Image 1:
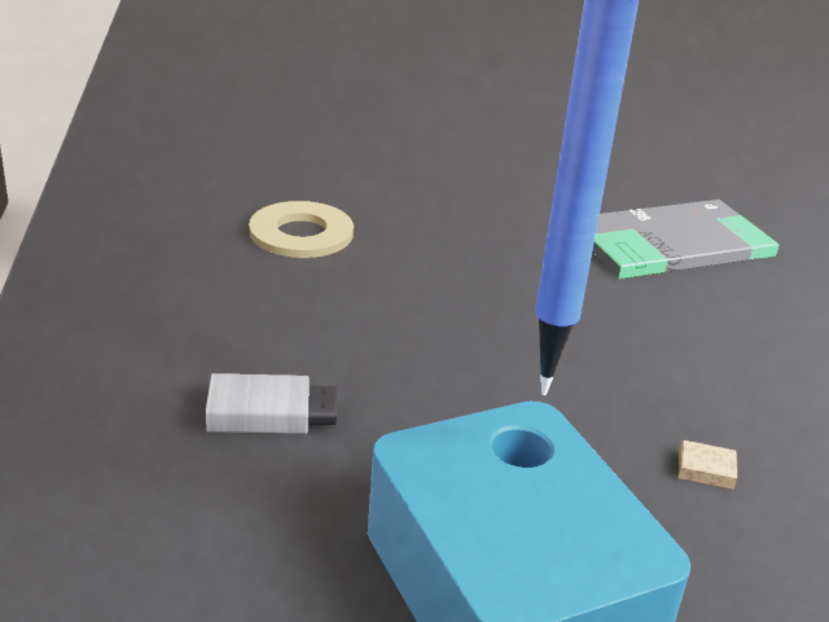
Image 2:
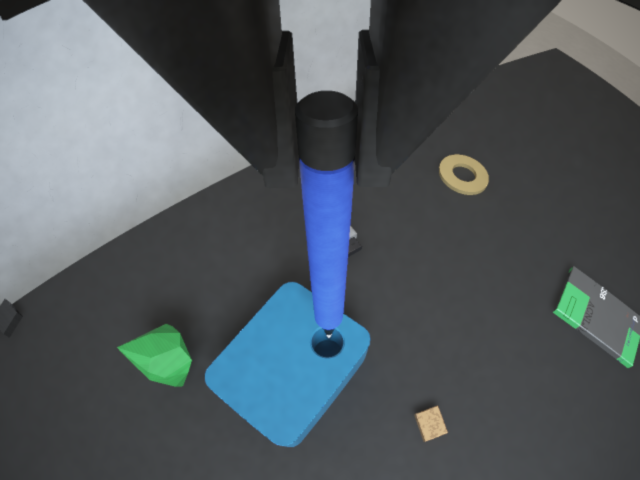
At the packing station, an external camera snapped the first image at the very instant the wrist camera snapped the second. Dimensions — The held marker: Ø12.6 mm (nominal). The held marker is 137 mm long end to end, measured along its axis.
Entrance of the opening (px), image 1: [521, 446]
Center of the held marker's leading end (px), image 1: [543, 393]
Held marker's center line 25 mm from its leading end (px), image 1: [555, 323]
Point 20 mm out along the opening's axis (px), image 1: [530, 393]
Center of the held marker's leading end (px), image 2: [328, 336]
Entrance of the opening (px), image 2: [327, 341]
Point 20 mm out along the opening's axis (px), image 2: [327, 329]
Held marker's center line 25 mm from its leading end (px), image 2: [328, 318]
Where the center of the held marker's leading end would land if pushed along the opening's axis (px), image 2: [329, 348]
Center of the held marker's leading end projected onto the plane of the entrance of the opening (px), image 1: [534, 448]
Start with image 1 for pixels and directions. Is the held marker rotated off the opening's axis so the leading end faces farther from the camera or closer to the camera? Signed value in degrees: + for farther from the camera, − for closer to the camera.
0.0
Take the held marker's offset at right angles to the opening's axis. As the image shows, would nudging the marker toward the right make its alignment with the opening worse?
Yes
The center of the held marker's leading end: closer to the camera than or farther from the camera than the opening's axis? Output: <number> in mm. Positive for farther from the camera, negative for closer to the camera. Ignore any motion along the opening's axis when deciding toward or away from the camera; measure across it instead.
0
